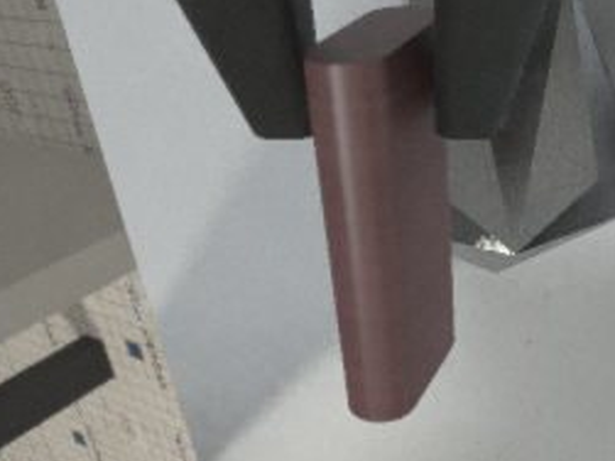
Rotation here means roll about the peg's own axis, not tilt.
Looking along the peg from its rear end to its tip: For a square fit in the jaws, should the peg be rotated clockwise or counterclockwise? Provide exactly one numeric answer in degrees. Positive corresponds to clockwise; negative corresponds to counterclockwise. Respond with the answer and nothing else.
-19
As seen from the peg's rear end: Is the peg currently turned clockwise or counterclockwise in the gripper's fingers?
clockwise
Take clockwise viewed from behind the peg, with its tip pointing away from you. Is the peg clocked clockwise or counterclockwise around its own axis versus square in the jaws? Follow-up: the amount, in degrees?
clockwise, 19 deg
